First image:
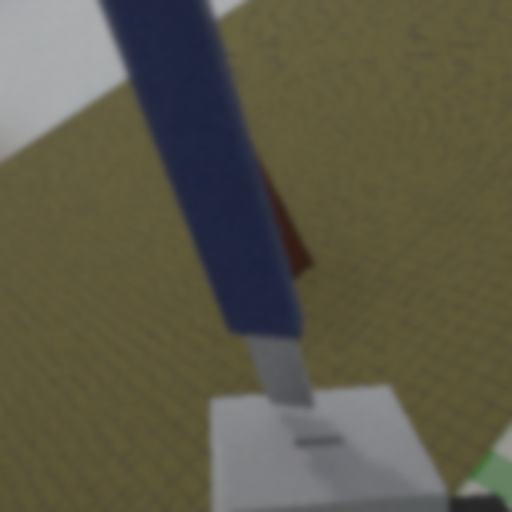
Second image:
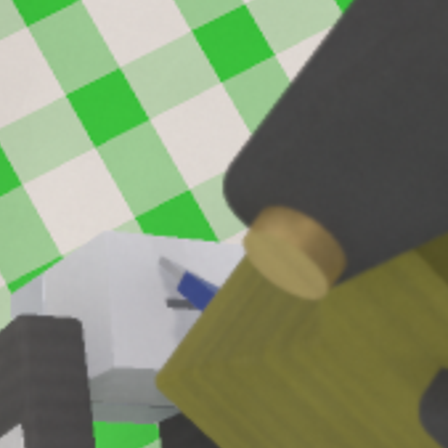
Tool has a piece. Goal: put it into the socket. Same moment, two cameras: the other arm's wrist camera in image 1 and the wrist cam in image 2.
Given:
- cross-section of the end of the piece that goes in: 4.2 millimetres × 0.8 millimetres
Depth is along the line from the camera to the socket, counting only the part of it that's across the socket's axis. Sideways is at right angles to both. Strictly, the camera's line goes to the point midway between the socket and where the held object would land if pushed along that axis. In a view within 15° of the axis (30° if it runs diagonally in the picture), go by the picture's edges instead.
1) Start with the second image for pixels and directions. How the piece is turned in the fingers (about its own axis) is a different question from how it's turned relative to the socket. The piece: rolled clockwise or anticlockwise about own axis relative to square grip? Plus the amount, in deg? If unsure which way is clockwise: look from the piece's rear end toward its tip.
anticlockwise, 16°
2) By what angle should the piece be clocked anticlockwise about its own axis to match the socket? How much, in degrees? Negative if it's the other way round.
22
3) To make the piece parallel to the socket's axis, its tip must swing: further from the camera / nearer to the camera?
nearer
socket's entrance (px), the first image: (318, 441)
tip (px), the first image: (292, 402)
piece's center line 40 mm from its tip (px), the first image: (192, 112)
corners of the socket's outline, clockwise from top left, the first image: (293, 439), (341, 435), (344, 443), (295, 447)
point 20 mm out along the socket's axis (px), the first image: (315, 223)
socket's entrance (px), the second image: (184, 304)
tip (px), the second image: (176, 267)
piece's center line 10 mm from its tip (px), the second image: (200, 286)
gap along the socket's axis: 1.6 mm
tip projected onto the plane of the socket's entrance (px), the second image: (168, 272)
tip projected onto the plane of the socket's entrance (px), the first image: (292, 418)
